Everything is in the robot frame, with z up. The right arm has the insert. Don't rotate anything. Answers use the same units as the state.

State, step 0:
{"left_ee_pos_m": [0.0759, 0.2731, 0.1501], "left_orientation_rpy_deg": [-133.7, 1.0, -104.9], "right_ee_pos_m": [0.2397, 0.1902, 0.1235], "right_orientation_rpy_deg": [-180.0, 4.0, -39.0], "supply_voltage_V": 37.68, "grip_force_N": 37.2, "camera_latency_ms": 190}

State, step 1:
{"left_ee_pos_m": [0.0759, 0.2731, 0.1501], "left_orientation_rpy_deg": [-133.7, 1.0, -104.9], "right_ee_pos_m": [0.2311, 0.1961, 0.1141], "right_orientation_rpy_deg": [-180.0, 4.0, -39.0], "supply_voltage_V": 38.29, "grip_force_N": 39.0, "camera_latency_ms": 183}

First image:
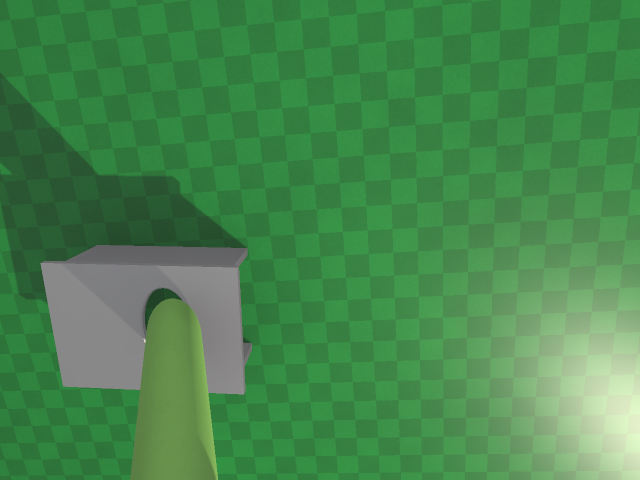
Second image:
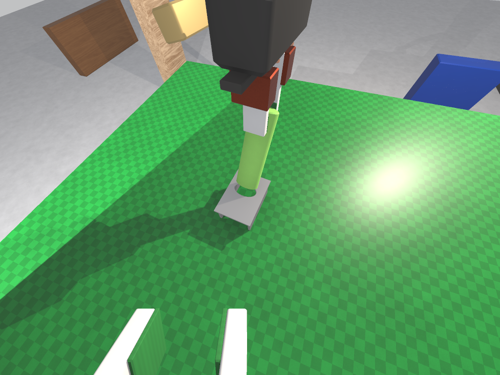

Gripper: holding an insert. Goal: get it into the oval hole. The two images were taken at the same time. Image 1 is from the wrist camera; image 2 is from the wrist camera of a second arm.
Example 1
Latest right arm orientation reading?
[-180.0, 4.0, -39.0]
